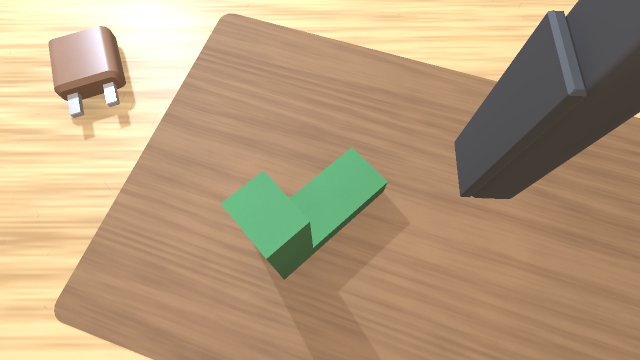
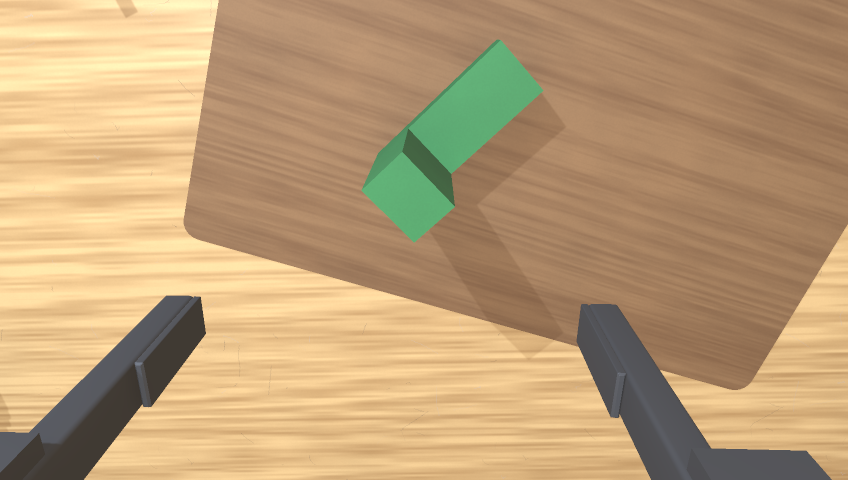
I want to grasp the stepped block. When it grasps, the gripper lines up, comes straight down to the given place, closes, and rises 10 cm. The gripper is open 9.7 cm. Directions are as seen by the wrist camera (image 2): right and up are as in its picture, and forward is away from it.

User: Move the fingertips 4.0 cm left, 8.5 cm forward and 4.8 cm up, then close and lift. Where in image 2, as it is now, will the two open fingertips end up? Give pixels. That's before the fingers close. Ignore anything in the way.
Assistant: (188, 170) and (423, 174)

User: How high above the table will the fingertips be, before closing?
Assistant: 4.1 cm

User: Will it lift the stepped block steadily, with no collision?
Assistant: No.

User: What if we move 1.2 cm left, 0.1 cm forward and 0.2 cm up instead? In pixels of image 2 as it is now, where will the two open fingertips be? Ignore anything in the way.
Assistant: (158, 305) and (528, 313)

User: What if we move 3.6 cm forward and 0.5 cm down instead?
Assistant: (247, 314) and (547, 320)

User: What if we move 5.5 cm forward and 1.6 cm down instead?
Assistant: (264, 337) and (535, 343)

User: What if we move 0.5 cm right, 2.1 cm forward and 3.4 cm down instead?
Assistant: (248, 420) and (576, 427)

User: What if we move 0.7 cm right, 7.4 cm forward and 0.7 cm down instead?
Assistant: (296, 307) and (544, 312)

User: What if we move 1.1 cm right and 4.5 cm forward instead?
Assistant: (287, 297) and (573, 302)

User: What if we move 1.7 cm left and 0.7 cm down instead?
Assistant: (139, 343) and (513, 351)

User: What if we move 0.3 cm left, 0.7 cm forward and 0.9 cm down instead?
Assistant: (202, 344) and (559, 351)
